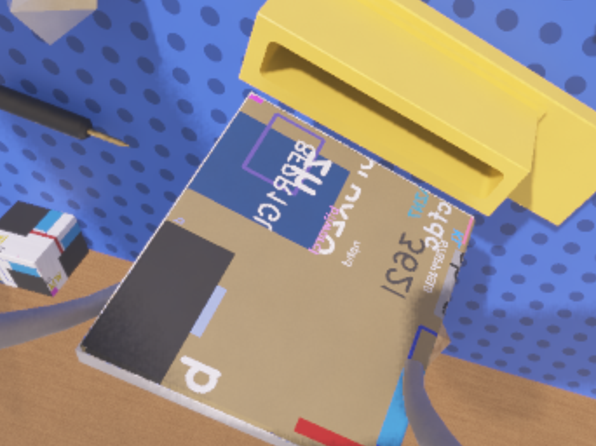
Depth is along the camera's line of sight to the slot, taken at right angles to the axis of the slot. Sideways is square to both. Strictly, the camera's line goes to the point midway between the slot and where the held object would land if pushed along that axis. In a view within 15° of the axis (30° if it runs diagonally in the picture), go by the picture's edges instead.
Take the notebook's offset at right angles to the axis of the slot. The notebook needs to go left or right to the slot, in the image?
Right

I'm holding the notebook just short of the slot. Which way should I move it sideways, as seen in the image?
Right.

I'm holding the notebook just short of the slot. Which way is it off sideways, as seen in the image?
Left.

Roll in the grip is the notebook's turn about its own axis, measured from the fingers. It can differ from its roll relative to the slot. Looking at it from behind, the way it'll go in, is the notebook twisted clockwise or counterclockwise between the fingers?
clockwise

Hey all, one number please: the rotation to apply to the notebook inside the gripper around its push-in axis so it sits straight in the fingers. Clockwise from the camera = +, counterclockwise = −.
-14°

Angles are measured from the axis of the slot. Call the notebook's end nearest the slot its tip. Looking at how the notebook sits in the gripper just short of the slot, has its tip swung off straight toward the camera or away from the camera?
Its tip has swung 10° toward the camera.

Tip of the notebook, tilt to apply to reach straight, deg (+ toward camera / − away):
-10°

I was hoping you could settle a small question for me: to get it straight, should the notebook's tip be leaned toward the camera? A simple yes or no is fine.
No

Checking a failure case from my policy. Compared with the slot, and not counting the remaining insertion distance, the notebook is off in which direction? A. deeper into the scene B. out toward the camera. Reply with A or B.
A

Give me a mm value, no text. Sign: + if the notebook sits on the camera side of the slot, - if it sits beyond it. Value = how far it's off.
-14

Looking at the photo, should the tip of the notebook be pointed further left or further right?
It should be pointed further left.

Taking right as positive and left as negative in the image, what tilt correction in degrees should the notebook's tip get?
-2°
